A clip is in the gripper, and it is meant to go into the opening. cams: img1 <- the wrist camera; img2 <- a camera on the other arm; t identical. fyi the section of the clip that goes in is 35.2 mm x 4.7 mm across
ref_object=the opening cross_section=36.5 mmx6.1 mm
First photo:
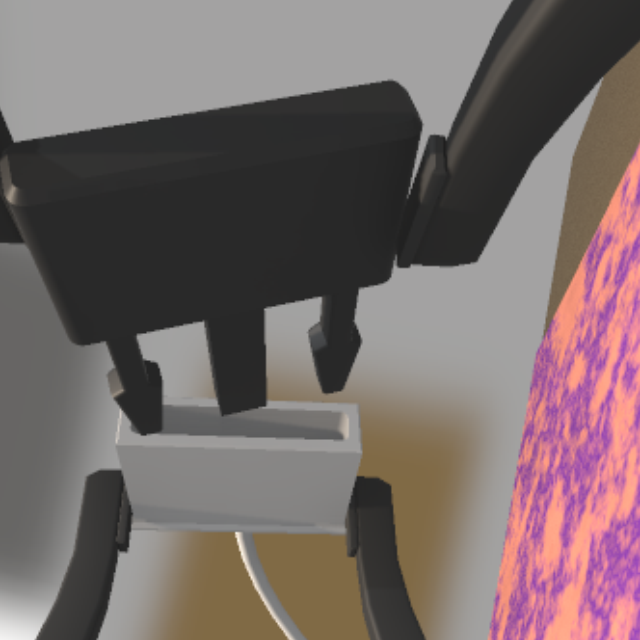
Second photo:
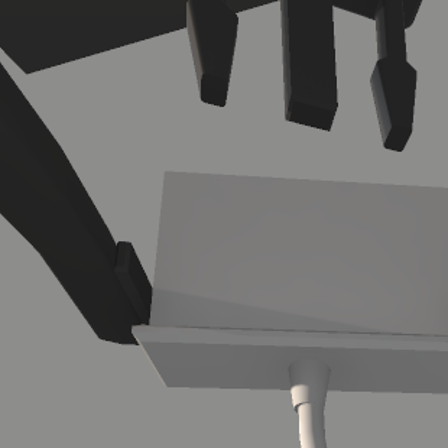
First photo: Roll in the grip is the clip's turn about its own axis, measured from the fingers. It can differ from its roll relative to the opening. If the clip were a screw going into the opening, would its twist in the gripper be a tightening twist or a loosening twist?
It would be a loosening twist of 15 degrees.
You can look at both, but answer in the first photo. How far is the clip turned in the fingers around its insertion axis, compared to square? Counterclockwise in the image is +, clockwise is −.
15°
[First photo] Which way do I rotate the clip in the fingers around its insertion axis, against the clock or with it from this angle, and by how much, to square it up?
With the clock, 15°
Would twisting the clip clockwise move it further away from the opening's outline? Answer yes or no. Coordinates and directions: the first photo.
No
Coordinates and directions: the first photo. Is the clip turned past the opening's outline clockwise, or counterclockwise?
counterclockwise
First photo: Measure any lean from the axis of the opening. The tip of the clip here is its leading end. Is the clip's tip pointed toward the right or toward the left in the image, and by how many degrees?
Toward the right, 3°
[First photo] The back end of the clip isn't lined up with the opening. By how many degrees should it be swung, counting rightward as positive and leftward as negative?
+3°
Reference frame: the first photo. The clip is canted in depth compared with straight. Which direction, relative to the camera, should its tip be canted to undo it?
Toward the camera
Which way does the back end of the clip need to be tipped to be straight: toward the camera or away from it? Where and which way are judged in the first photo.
The back end needs to be tipped away from the camera.
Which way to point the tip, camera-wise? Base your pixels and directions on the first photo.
Toward the camera.
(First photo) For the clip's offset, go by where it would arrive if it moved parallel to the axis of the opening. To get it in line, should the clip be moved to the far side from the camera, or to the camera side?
To the far side from the camera, 4.6 mm.
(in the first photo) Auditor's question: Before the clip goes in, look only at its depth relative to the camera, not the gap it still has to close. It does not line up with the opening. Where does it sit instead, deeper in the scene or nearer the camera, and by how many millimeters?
Nearer the camera, 4.6 mm
